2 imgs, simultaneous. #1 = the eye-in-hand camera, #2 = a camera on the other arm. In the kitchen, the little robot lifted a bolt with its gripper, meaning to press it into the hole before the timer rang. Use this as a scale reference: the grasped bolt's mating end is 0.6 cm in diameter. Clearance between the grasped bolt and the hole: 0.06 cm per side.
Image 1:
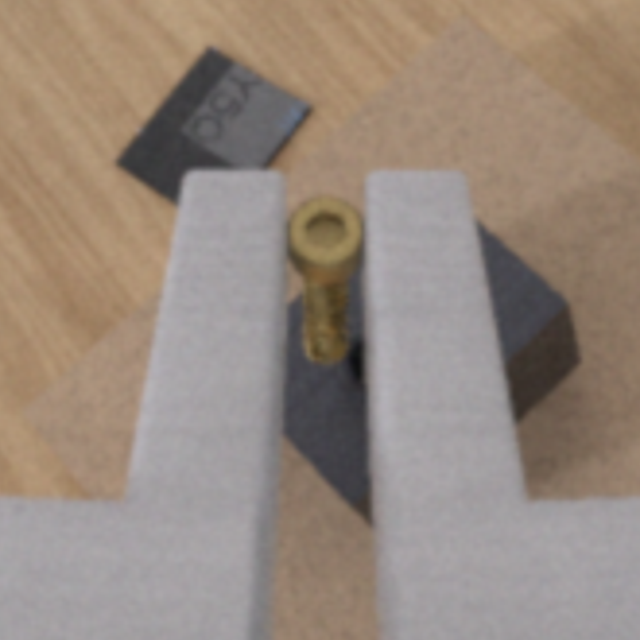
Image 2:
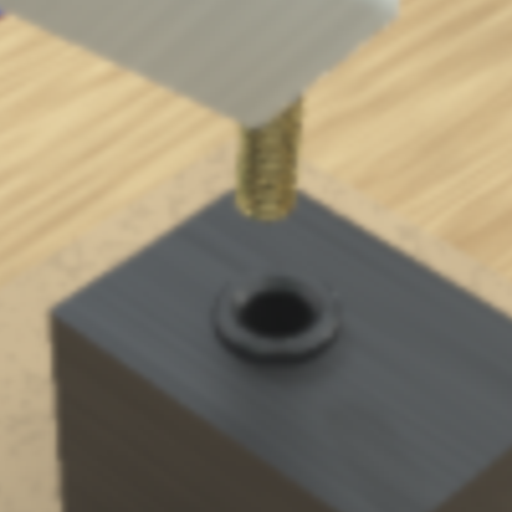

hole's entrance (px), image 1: (371, 358)
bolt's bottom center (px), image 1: (325, 345)
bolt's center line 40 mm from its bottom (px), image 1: (325, 240)
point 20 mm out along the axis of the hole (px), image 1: (343, 316)
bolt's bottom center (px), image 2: (265, 198)
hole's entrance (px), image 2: (276, 307)
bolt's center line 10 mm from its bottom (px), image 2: (270, 132)
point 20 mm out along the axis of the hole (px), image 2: (280, 144)
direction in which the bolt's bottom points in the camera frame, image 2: [0.02, 0.59, 0.81]
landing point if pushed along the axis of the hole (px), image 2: (264, 275)
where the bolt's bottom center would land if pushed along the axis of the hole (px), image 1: (340, 365)

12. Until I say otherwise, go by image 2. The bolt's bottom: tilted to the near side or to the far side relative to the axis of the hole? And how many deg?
far side, 13°

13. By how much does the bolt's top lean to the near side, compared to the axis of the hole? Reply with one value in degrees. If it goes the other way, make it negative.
13

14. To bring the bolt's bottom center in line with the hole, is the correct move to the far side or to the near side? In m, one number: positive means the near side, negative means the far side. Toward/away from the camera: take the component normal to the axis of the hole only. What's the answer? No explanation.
0.0046

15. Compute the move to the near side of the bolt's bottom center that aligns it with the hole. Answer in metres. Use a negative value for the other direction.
0.0046

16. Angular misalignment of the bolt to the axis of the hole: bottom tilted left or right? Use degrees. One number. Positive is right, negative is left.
-2

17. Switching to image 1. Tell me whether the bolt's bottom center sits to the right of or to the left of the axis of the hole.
left

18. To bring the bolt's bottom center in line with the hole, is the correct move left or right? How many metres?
right, 0.0047 m

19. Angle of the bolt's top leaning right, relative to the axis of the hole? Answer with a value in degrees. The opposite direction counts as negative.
13

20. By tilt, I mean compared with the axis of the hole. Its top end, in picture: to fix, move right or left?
left
